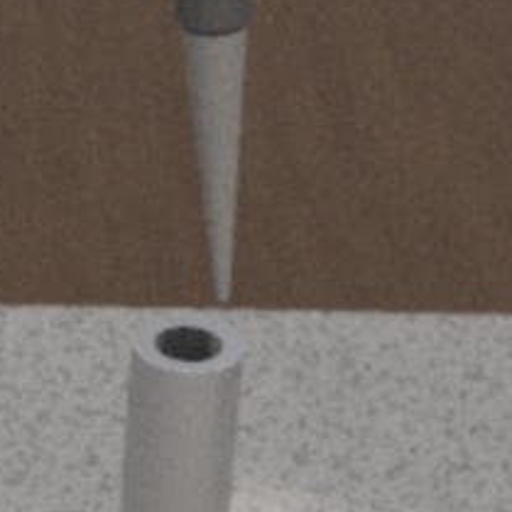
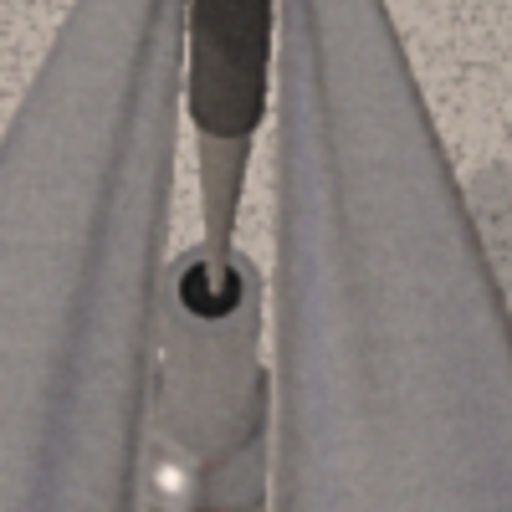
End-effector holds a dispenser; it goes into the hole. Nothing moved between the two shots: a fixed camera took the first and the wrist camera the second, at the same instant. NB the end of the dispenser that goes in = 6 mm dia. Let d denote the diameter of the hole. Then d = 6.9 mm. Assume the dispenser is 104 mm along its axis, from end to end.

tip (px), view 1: (222, 298)
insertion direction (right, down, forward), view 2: [-0.05, 0.68, 0.73]
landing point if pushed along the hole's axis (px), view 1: (218, 347)
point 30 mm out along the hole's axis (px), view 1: (211, 66)
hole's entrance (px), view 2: (211, 289)
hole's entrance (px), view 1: (188, 344)

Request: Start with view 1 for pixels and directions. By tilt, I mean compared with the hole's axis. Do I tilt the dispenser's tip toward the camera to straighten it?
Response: No.
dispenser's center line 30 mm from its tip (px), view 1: (214, 8)
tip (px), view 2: (215, 289)
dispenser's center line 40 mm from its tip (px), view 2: (231, 28)
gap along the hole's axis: 6 mm

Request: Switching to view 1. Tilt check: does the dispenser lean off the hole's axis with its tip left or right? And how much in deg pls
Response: right, 6°

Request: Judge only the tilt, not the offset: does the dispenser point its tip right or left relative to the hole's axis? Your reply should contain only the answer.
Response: right
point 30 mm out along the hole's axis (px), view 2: (214, 136)
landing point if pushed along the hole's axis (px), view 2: (214, 314)
